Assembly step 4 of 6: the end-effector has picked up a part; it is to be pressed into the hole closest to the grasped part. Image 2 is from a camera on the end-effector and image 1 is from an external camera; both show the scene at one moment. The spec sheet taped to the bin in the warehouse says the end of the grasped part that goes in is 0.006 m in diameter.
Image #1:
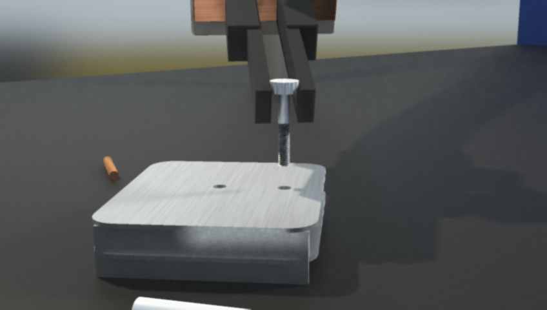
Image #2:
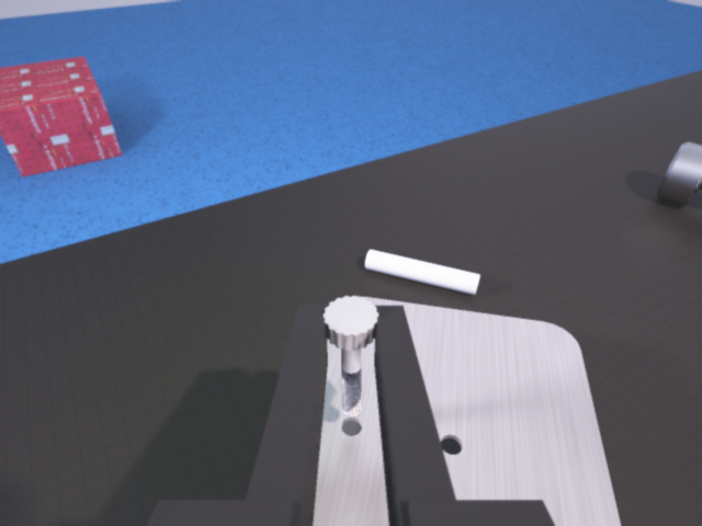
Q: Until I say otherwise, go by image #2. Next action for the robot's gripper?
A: It's lined up and straight, so guide it straight in.
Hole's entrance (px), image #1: x=284, y=187
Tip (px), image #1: x=284, y=165
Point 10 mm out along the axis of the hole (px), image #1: x=284, y=168
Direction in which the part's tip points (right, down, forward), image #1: [0.00, 0.97, 0.23]
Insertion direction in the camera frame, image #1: [0.01, 0.97, 0.22]
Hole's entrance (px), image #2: x=351, y=426
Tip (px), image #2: x=351, y=408
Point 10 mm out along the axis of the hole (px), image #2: x=351, y=409
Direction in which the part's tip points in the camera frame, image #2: [0.01, 0.77, 0.64]
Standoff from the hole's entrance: 11.5 mm
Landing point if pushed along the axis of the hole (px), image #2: x=351, y=427
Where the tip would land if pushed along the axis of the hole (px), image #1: x=284, y=187
